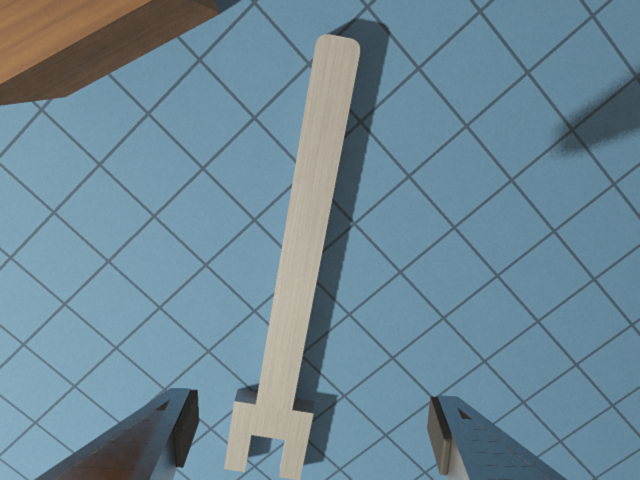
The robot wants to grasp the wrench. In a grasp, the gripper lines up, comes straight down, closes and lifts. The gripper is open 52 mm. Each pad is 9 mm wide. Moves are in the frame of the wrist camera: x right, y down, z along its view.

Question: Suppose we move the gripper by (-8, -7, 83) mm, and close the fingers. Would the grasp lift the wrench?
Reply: Yes
